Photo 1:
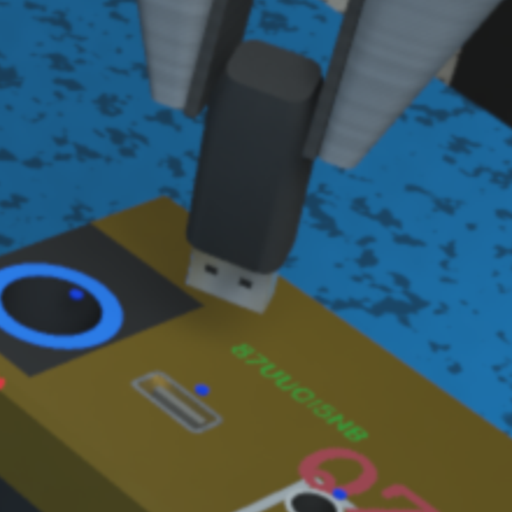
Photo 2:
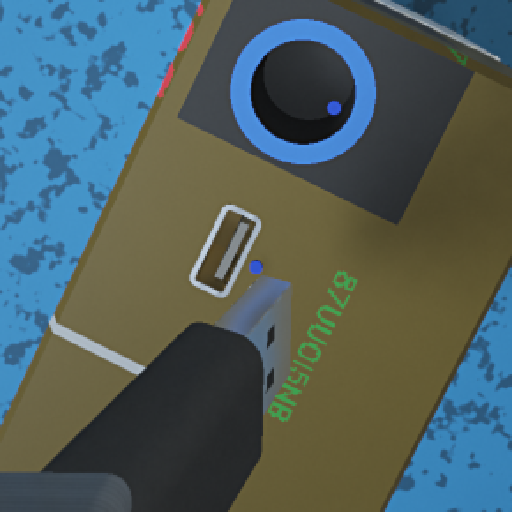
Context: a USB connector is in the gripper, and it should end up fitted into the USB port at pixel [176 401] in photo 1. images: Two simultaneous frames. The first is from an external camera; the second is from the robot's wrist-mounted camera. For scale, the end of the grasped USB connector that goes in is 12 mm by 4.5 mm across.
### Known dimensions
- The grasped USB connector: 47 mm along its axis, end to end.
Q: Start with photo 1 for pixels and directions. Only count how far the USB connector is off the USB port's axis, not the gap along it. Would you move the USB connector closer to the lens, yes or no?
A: Yes
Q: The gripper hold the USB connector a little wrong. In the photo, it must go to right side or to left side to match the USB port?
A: Left side
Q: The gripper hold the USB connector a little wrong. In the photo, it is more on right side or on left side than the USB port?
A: Right side
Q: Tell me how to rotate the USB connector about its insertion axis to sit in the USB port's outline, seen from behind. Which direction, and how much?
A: Clockwise, 24 degrees
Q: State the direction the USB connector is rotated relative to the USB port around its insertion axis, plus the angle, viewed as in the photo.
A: counterclockwise, 24°
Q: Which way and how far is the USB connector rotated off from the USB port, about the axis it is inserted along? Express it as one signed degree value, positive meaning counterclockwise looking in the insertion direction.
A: +24°
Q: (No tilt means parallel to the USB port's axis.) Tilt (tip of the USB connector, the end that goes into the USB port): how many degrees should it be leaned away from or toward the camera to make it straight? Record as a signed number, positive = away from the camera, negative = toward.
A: -20°
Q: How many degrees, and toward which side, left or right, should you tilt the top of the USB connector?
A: 3 degrees, right
